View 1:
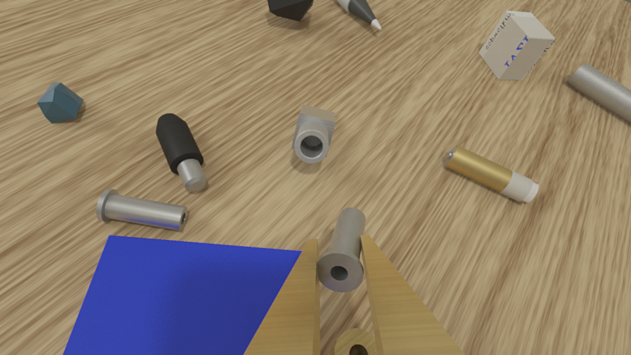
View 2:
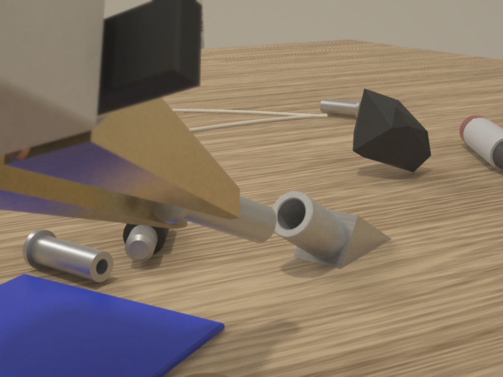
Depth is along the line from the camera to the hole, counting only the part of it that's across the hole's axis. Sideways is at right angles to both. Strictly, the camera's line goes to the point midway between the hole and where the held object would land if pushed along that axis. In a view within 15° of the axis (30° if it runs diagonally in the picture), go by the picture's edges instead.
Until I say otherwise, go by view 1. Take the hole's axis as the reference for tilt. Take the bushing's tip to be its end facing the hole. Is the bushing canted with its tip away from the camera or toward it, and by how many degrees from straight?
Tip toward the camera, 3.3°
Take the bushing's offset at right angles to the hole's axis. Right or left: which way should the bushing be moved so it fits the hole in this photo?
left
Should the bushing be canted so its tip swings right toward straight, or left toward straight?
Left
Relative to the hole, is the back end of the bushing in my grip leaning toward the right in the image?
No
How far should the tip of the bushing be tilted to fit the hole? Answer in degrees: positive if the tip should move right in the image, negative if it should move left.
-11.0°
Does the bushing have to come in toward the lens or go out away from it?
in
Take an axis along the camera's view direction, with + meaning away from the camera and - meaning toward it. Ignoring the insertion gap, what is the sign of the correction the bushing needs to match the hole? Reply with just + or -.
-
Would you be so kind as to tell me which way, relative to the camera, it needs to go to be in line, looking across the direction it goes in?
Toward the camera
